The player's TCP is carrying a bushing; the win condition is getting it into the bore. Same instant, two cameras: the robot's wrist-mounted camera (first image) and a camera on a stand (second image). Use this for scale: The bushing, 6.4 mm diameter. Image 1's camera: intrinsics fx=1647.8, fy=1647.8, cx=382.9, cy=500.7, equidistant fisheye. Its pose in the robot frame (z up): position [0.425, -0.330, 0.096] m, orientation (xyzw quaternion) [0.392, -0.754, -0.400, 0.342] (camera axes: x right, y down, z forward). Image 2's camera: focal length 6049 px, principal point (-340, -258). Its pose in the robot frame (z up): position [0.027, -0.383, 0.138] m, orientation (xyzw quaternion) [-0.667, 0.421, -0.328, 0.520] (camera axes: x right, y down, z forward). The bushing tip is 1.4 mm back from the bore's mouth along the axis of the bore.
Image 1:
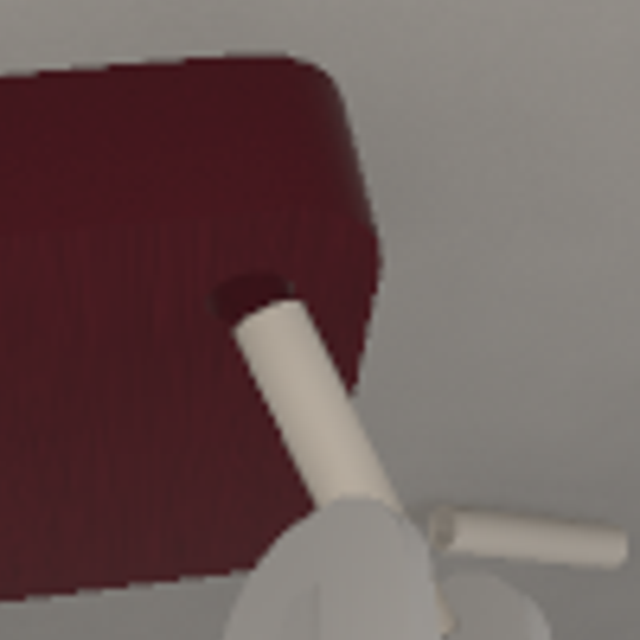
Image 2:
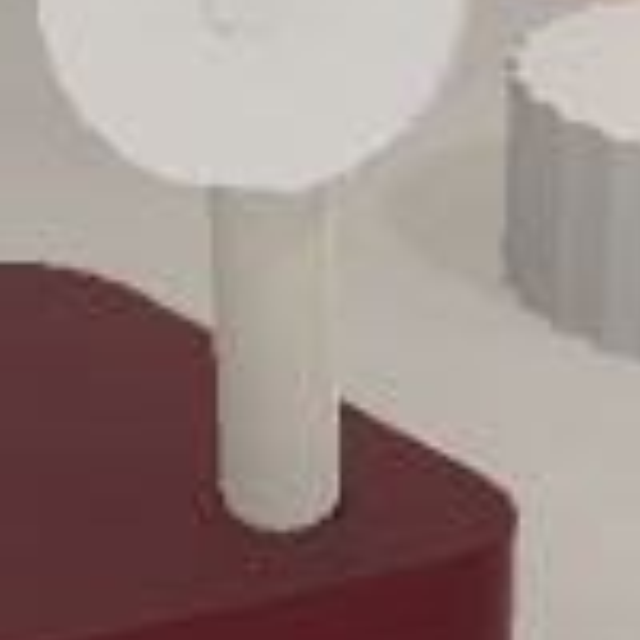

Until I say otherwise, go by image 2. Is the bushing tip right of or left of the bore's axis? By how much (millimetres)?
0 mm
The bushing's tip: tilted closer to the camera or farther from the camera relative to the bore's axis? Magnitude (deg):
farther, 22.8 degrees
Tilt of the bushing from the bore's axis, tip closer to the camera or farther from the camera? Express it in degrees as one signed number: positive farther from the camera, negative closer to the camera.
22.8
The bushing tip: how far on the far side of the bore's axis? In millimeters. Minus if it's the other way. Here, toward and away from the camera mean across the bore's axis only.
-2
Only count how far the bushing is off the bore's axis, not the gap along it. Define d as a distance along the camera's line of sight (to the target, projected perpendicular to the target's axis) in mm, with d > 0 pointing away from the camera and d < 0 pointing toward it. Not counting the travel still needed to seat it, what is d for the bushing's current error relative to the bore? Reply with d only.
-2
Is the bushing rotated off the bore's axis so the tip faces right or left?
right
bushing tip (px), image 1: (267, 317)
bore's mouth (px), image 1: (250, 298)
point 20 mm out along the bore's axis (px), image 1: (291, 504)
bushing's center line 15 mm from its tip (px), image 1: (343, 475)
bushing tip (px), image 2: (281, 488)
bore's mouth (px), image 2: (283, 501)
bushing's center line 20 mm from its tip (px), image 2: (270, 209)
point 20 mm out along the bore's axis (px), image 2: (293, 150)
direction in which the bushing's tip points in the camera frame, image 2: [0.09, 0.80, 0.59]
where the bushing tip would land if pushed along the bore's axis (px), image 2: (280, 512)
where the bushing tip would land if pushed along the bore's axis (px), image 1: (265, 304)
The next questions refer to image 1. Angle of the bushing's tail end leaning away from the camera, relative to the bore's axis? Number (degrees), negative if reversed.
18.6
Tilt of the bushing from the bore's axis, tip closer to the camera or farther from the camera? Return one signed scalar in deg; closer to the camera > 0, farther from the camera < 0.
18.6
